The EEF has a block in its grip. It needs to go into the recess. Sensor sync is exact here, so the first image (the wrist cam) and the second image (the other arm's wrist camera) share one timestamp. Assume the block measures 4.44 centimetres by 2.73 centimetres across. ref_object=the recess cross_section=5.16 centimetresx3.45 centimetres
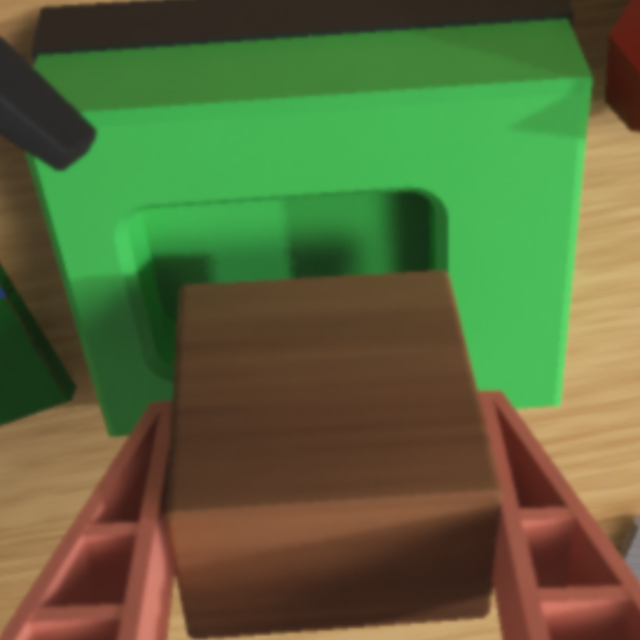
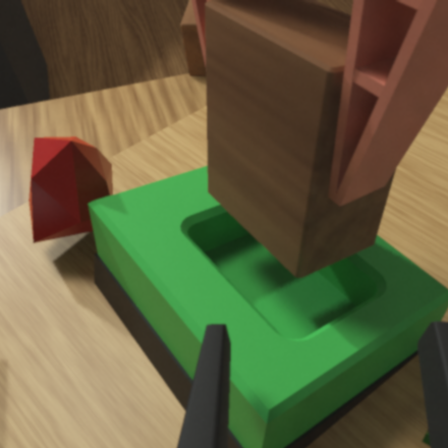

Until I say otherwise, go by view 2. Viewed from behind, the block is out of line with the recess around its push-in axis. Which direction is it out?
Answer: Clockwise
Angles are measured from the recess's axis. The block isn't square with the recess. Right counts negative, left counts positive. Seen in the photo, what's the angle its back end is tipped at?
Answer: 2°
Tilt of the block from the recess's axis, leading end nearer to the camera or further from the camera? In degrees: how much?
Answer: Nearer, 1°
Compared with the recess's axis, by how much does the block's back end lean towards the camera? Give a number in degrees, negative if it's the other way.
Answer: -1
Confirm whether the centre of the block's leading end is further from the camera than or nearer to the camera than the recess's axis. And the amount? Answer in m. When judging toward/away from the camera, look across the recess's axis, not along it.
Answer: Further, 0.007 m
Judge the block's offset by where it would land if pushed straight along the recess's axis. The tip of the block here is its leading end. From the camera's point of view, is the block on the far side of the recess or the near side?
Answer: The far side
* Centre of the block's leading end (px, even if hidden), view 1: (317, 340)
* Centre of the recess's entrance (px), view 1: (289, 291)
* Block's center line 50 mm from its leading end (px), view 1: (337, 566)
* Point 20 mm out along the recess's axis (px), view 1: (288, 366)
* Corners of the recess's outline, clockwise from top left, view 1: (121, 217), (436, 195), (437, 357), (159, 377)
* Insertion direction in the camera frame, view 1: [-0.05, -0.69, 0.73]
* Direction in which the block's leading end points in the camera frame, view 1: [-0.09, -0.68, 0.73]
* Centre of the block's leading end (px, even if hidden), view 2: (287, 217)
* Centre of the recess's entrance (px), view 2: (280, 253)
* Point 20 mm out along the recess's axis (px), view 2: (290, 196)
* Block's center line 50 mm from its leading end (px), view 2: (310, 28)
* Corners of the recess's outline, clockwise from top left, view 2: (181, 223), (271, 189), (386, 284), (292, 340)
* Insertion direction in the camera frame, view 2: [-0.11, 0.70, 0.70]
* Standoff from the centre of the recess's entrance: 0.008 m
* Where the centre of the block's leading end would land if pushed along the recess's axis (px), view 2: (283, 238)
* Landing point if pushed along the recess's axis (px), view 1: (317, 312)
